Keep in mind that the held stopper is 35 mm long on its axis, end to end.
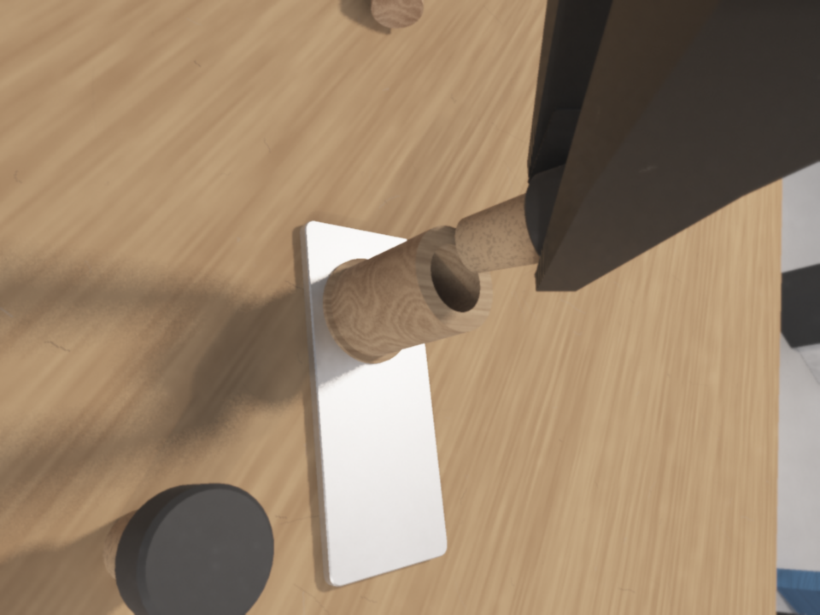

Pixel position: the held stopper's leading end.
[472, 245]
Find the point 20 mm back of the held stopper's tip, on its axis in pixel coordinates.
[541, 225]
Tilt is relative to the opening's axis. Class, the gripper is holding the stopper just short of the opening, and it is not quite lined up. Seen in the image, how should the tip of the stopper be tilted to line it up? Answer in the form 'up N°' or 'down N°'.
down 5.7°
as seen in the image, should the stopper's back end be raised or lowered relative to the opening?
it should be raised.
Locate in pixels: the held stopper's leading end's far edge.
[487, 239]
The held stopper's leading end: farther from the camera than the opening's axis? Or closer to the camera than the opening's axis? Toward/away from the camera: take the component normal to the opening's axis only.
farther
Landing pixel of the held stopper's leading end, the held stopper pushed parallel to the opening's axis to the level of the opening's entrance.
[467, 247]
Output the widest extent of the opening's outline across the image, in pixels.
71 px
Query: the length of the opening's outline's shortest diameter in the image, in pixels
46 px
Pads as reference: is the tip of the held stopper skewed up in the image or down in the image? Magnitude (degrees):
up, 3.1°
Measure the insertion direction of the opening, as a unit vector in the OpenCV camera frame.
[-0.66, 0.23, 0.71]
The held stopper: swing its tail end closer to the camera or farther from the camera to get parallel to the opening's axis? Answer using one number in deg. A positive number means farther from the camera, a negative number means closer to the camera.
-3.9
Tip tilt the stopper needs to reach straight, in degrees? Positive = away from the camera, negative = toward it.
+3.9°
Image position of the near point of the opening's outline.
[434, 287]
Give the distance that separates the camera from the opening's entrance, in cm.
14.8 cm
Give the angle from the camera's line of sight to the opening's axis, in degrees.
49.8°
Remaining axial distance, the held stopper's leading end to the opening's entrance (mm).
1.9 mm
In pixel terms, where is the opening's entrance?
[456, 277]
